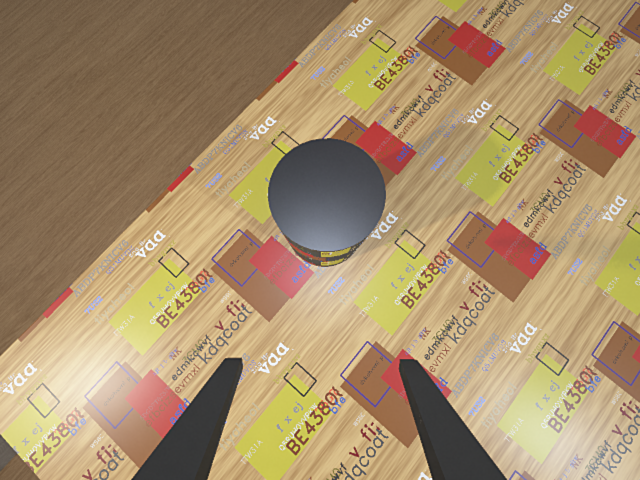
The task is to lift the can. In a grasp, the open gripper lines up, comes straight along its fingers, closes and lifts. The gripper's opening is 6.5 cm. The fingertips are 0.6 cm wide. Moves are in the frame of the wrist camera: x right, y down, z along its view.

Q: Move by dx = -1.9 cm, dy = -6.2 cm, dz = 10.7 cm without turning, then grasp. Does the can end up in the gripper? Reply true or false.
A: false

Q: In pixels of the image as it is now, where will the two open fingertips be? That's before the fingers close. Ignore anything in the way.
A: (254, 225) and (337, 225)

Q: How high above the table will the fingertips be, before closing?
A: 6.2 cm

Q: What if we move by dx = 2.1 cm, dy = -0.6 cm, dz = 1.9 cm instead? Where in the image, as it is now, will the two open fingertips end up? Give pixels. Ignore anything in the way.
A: (295, 332) and (431, 333)

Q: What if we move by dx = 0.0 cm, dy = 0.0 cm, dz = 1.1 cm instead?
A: (248, 352) and (392, 353)

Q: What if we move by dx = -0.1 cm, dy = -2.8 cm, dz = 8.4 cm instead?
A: (273, 271) and (365, 272)

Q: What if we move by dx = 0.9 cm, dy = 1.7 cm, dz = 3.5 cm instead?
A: (276, 365) and (397, 366)

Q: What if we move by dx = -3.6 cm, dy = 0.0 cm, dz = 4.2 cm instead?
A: (197, 330) and (313, 331)

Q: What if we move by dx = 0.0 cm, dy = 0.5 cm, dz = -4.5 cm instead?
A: (197, 452) and (445, 455)

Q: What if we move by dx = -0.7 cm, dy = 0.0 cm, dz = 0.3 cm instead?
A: (227, 359) and (380, 360)
